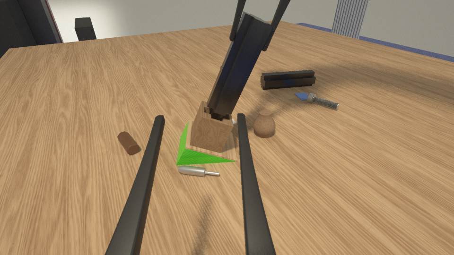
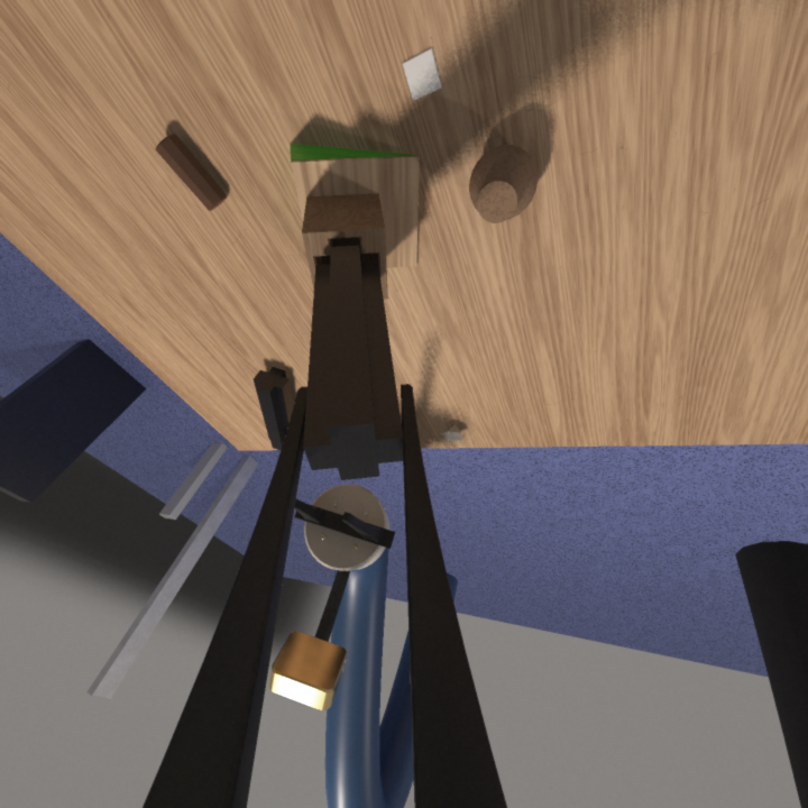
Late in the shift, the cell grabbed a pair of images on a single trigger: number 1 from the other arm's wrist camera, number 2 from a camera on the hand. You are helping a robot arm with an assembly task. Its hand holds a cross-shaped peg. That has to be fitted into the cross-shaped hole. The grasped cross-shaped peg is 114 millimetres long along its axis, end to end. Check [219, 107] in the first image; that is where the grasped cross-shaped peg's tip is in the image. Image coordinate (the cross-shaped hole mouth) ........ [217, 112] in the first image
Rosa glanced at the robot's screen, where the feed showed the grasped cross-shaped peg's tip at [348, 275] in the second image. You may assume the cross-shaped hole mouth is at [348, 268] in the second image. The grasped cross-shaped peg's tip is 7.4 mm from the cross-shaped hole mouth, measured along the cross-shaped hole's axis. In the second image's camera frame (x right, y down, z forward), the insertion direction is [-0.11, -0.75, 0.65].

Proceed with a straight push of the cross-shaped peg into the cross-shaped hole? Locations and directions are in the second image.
Yes. It's lined up and straight, so push it straight in.
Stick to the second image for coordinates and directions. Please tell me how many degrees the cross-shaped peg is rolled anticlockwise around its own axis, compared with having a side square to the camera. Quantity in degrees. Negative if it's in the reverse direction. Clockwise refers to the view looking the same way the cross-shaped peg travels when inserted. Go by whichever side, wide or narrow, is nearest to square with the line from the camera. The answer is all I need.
4
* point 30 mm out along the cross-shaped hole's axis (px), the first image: [225, 93]
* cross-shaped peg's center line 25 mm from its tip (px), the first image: [226, 91]
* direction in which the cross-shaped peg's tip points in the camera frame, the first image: [-0.39, 0.79, 0.48]
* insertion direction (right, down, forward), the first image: [-0.38, 0.79, 0.48]
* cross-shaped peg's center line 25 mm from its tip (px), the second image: [349, 302]
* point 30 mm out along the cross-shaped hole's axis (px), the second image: [349, 300]
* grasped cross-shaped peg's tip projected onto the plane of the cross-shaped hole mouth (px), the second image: [348, 268]
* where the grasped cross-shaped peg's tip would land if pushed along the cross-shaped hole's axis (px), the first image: [217, 112]
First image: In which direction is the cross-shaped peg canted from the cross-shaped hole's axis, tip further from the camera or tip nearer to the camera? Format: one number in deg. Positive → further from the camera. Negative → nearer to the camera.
0
